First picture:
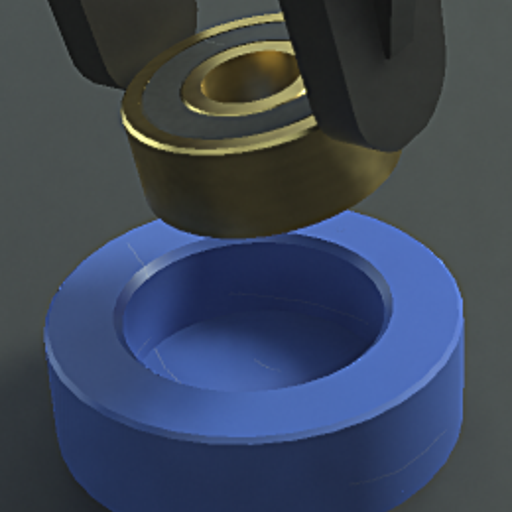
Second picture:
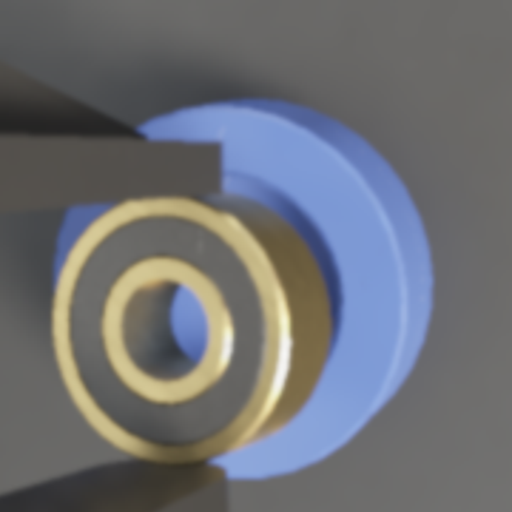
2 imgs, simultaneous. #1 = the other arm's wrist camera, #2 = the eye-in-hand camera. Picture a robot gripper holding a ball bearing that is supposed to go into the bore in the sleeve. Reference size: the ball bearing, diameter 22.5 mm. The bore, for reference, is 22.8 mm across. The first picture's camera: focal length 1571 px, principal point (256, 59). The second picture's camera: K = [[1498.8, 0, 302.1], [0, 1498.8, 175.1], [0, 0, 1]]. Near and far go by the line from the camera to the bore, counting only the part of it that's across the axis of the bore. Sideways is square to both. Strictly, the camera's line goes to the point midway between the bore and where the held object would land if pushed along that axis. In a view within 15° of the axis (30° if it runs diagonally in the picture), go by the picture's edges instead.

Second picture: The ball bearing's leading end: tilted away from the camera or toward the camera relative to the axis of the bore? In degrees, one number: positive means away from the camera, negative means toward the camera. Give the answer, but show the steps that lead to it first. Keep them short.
If it were straight, the ball bearing would be seen about 25° from end-on
It's seen about 30° from end-on
Its back end leans 30 - 25 = 5° away from the camera, so its leading end points toward the camera
Answer: -5
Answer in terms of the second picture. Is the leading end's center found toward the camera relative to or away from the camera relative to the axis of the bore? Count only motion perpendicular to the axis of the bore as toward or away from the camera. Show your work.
The second picture: leading end at (214, 319), bore at (222, 295)
The first picture: leading end at (272, 160), bore at (252, 305)
Let g be the gap along the axis, d the offset away from the second picture's camera, and s the offset downward in the second picture
s ≈ 1.5 mm
In the second picture it looks 1.6 mm out along the axis: 0.4 g + 0.91 d - 0.01 s = 1.6
In the first picture it looks 12.1 mm out along the axis: 0.83 g - 0.54 d - 0.14 s = 12.1
Solving: g = 12.4 mm, d = -3.7 mm
Answer: Toward
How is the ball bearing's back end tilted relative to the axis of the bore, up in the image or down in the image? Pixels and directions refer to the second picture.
Up
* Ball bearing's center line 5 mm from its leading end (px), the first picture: (260, 110)
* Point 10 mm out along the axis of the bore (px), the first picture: (246, 205)
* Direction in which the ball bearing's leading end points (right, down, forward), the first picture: [0.21, 0.86, 0.46]
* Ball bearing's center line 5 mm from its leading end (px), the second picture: (184, 325)
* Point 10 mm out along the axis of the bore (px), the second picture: (182, 316)
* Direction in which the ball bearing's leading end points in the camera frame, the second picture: [0.44, -0.02, 0.90]
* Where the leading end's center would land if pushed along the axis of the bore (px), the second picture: (261, 292)
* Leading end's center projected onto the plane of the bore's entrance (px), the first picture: (279, 282)
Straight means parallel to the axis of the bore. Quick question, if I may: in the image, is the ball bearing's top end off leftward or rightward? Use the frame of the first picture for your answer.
It is off 9° leftward.
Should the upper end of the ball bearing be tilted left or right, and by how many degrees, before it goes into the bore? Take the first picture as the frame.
Right, 9 degrees
